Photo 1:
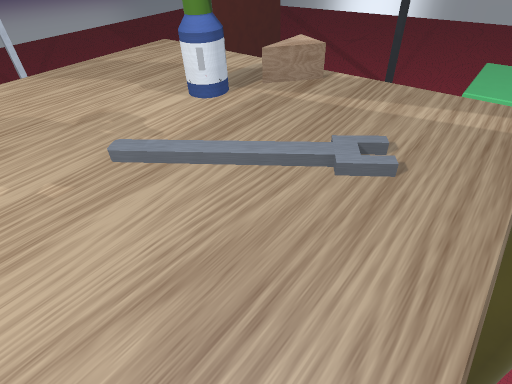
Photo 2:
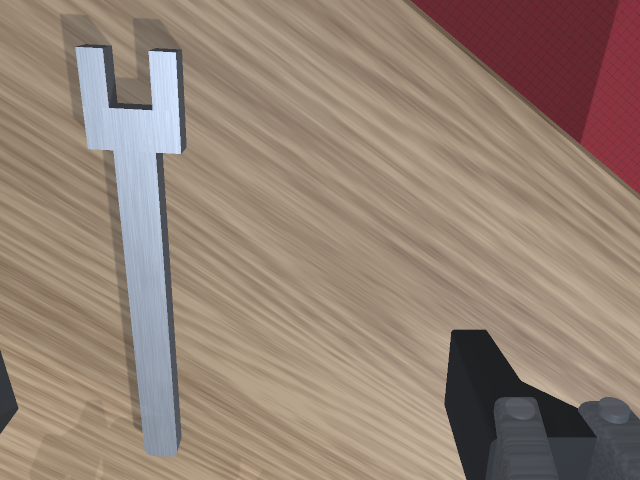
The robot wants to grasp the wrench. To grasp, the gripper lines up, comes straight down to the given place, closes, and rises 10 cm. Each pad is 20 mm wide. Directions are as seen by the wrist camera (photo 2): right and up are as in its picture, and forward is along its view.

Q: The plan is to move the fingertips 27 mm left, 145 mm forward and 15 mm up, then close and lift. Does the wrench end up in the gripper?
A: Yes.

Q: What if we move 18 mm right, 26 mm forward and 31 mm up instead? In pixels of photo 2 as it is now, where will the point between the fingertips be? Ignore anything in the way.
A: (311, 231)

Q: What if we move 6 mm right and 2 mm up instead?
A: (252, 362)
